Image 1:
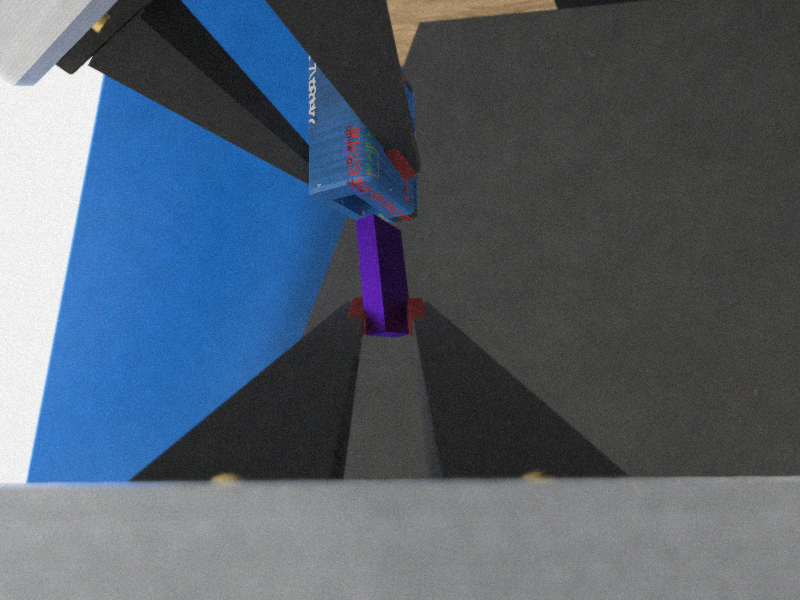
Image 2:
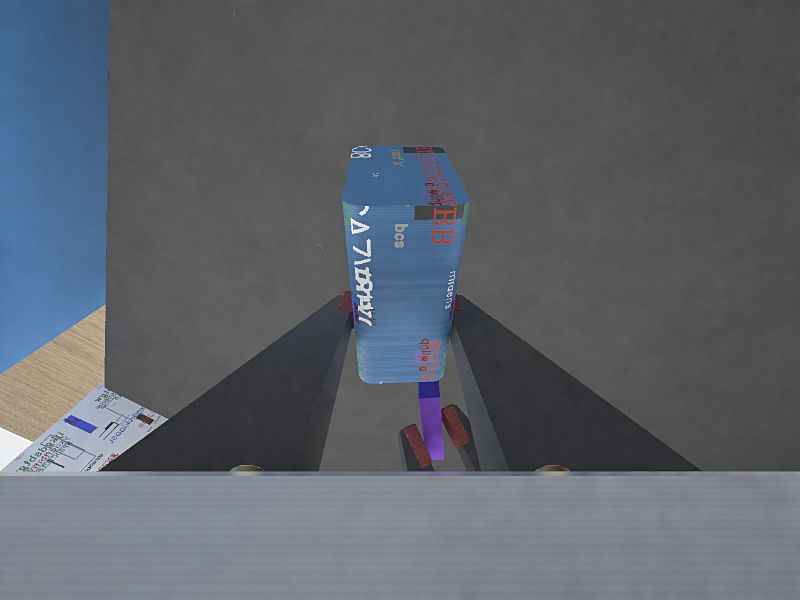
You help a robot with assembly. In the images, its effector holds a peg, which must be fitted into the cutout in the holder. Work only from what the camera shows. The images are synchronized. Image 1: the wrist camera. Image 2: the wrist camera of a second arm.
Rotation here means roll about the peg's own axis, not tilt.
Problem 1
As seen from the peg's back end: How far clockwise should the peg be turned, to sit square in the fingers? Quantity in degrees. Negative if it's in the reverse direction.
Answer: +32
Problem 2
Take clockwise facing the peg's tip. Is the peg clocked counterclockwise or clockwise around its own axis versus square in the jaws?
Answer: Clockwise
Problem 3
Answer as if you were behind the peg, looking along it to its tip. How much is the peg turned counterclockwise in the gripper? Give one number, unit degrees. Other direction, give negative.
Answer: +32
